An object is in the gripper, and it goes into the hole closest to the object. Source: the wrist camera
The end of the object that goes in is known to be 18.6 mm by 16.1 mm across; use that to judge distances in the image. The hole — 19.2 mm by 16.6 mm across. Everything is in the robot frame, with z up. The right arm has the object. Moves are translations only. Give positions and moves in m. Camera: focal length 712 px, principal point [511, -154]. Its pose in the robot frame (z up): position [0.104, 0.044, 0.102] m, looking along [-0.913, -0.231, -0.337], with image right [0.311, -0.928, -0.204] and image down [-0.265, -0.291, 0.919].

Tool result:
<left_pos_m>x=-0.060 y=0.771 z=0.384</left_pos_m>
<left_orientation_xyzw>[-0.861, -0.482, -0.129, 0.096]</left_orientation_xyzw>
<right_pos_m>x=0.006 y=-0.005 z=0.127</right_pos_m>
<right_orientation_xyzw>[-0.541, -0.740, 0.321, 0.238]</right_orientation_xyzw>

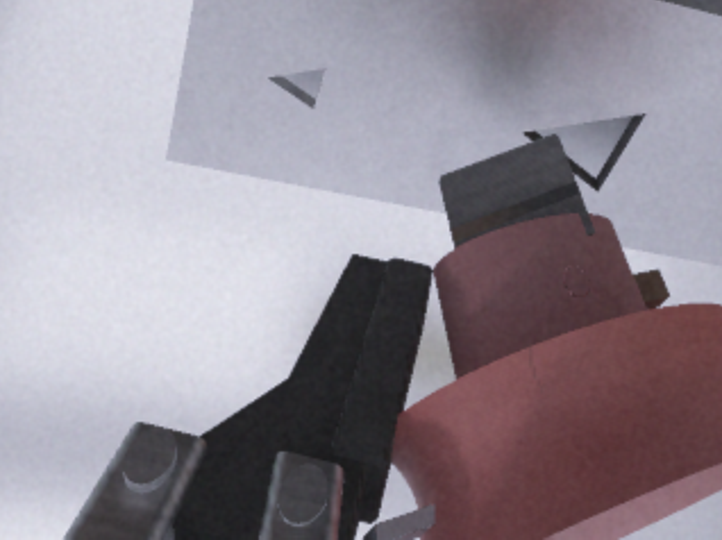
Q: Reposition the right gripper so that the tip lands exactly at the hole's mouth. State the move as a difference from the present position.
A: x=-0.007 y=-0.017 z=-0.005
